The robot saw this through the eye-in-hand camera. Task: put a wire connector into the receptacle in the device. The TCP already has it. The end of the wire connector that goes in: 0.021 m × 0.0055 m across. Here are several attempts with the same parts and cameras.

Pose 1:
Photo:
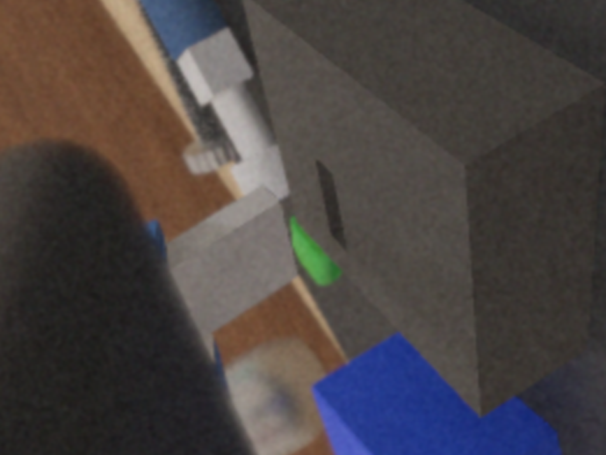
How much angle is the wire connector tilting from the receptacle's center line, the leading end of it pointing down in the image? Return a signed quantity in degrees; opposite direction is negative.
-3

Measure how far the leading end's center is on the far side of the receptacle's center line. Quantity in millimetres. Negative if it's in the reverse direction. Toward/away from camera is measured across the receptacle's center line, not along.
2.0

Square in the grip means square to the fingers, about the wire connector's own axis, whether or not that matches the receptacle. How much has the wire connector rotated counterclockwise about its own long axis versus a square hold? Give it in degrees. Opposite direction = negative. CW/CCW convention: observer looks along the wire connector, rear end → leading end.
-21

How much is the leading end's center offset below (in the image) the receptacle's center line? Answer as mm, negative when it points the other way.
-0.6

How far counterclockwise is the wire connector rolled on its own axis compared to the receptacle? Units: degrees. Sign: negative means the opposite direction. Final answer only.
-1
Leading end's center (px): (281, 231)
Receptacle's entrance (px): (331, 206)

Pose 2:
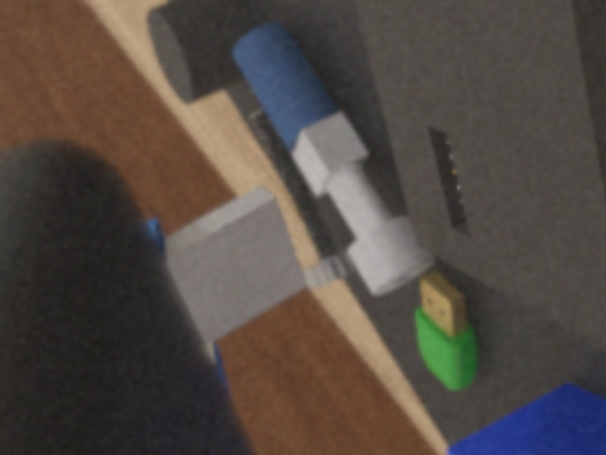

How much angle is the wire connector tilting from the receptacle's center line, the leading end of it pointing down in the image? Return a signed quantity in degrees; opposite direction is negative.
-5

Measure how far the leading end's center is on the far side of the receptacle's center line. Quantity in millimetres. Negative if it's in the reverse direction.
8.5

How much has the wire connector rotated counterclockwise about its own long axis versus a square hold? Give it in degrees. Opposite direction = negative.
-9

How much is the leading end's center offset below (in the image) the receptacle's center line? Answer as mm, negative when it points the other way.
-3.9

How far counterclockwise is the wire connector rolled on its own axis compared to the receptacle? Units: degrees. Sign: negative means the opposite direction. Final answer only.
-9
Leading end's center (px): (285, 235)
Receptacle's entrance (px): (449, 182)

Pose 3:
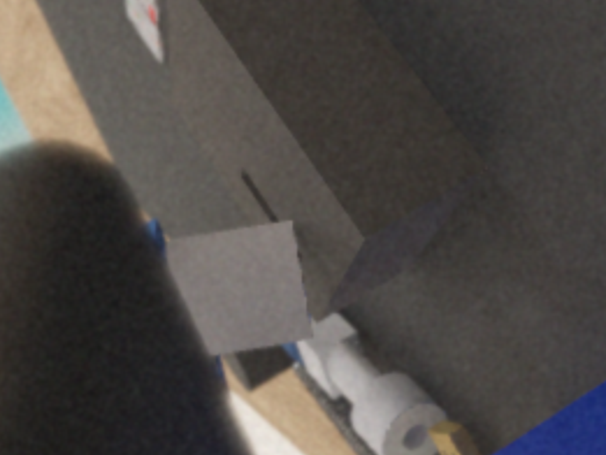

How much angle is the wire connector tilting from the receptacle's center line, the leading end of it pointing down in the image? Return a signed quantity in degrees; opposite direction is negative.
20

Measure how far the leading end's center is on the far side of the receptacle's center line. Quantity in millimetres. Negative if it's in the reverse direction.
-11.0

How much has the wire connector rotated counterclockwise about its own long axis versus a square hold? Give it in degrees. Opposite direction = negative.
27

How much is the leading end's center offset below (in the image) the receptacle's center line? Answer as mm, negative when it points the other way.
12.8

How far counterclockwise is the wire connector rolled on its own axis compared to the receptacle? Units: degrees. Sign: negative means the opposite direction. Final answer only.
-17
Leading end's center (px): (300, 278)
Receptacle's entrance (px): (271, 215)

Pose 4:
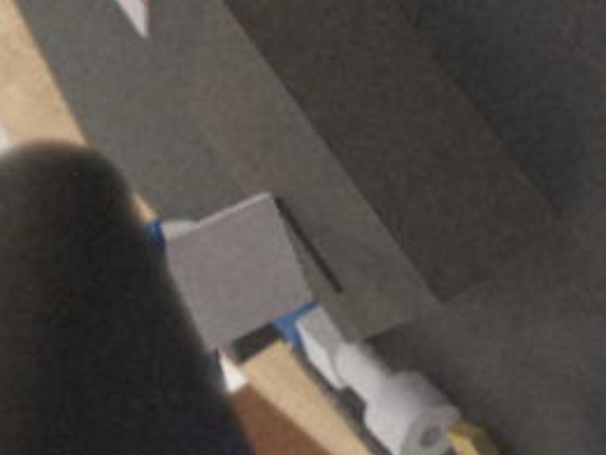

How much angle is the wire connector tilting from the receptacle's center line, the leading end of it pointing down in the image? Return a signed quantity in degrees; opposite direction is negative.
7

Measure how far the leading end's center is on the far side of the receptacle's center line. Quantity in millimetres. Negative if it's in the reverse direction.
-0.7

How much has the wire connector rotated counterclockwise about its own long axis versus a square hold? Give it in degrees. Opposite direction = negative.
15

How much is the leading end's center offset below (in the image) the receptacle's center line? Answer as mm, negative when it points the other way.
-1.8

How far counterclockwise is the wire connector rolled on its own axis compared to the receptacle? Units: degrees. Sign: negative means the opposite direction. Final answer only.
-19
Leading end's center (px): (288, 245)
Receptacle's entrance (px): (307, 244)

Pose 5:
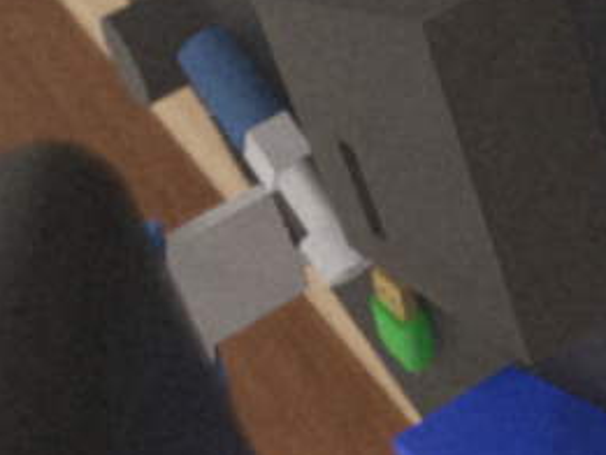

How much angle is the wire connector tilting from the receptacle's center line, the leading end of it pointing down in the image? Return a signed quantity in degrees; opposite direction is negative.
0

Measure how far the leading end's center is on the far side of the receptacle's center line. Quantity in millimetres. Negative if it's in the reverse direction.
0.0

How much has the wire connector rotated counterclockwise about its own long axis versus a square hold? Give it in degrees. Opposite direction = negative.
0

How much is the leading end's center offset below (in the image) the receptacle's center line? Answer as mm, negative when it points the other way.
0.0

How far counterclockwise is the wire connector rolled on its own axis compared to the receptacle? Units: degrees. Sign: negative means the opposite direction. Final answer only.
0
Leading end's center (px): (285, 235)
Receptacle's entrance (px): (362, 191)

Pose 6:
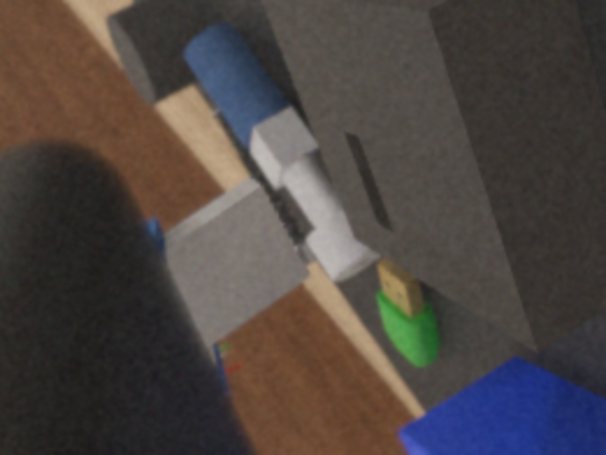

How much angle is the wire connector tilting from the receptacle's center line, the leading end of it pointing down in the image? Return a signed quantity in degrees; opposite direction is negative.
-5

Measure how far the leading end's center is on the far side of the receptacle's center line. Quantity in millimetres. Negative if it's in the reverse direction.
-2.2

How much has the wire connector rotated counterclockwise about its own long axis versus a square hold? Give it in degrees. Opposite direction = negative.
0

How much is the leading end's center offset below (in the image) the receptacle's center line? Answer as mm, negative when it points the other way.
-1.0

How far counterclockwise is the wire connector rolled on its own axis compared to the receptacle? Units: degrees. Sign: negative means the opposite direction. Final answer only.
0
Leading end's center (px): (281, 226)
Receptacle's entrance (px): (369, 182)
